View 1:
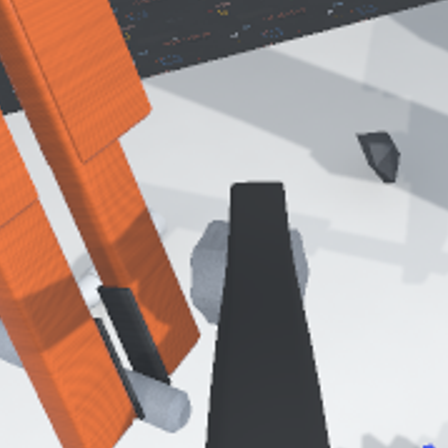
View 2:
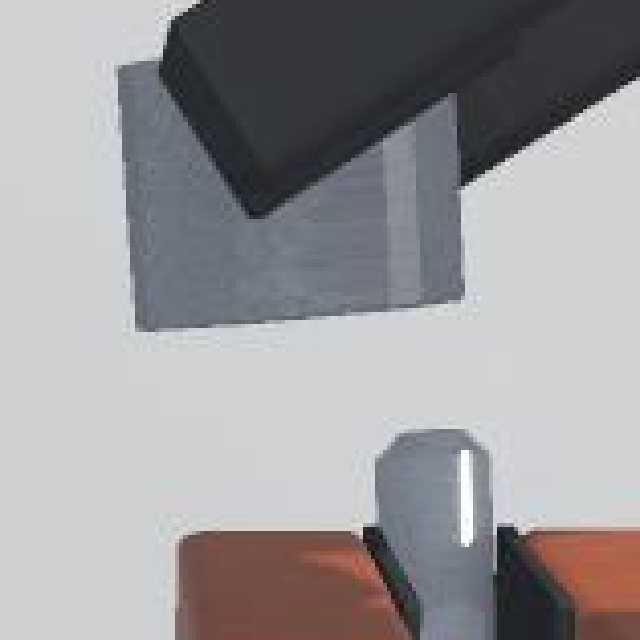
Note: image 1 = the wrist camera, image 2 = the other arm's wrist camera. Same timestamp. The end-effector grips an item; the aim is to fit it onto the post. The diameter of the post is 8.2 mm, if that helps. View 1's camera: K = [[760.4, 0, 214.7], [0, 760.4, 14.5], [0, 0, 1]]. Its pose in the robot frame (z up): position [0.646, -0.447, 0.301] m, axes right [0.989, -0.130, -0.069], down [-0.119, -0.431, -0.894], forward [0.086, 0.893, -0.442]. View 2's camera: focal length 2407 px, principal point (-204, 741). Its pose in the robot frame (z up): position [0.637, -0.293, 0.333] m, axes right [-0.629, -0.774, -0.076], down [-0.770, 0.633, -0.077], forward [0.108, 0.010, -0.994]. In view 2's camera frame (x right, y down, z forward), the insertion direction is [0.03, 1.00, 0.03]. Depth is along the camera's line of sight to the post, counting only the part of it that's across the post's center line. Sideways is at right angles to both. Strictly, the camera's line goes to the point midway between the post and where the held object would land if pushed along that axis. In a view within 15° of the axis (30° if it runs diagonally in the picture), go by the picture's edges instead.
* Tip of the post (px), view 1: (185, 415)
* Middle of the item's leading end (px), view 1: (216, 270)
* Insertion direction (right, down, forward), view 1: [-0.85, -0.07, 0.52]
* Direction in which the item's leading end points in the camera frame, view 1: [-0.84, 0.09, 0.54]
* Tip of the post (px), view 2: (432, 432)
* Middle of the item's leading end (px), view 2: (294, 316)
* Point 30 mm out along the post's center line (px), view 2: (422, 20)
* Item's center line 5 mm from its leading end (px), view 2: (289, 234)
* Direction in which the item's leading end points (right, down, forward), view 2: [0.10, 0.98, 0.18]
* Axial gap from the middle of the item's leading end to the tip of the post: 5 mm
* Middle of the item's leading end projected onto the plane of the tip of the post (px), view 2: (296, 398)
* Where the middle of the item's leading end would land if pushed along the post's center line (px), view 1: (195, 264)
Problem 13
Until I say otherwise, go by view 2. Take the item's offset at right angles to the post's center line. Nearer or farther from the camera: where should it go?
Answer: farther
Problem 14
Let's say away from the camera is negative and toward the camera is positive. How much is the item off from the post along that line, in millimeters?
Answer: +30 mm
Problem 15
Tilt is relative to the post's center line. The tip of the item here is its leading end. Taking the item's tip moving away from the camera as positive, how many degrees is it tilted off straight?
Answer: 9°
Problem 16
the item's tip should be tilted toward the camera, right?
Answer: yes
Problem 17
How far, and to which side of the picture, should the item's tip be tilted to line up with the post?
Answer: 2° to the left
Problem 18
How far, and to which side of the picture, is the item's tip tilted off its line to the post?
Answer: 2° to the right
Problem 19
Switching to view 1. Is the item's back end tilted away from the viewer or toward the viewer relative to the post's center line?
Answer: Toward
